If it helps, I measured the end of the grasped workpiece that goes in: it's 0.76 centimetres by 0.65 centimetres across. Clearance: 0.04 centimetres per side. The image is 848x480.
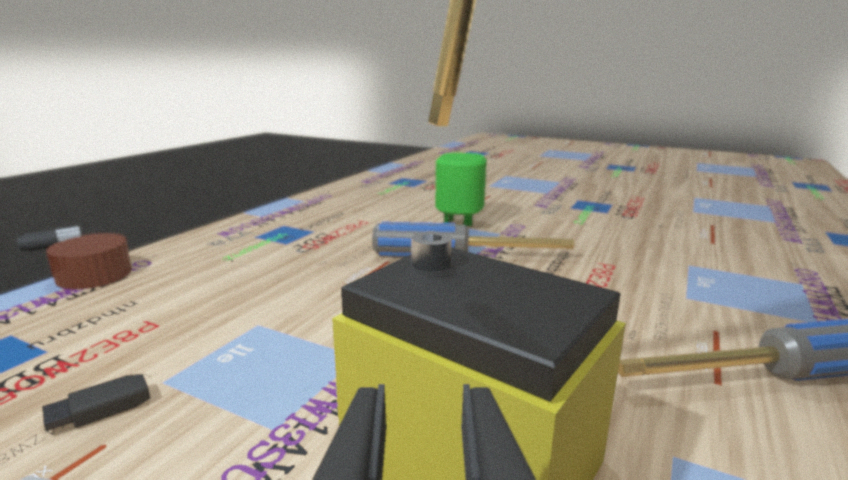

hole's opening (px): (431, 237)
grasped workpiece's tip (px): (438, 123)
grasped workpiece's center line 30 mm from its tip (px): (457, 25)
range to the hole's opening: 18.2 cm
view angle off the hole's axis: 70 degrees
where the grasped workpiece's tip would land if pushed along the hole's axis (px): (436, 239)
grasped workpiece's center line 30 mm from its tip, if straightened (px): (439, 23)
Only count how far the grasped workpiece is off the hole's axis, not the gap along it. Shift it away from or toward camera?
Away
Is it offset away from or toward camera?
Toward
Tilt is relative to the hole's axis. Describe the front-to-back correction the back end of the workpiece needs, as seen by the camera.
Leaning away from the camera
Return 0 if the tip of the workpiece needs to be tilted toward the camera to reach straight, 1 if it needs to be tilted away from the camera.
0
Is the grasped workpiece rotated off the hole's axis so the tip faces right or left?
left
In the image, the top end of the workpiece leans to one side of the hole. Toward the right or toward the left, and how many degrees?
Toward the right, 10°
